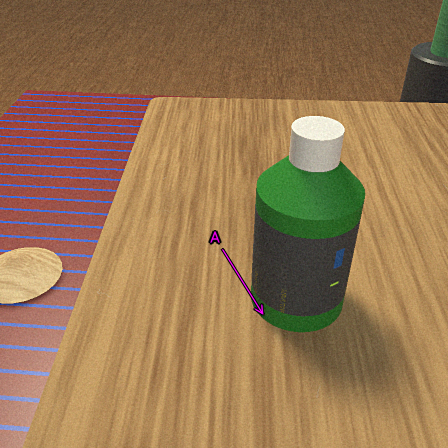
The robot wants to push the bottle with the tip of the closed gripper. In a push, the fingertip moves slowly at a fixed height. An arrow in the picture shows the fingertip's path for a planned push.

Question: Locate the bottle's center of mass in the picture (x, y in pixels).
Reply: (304, 237)
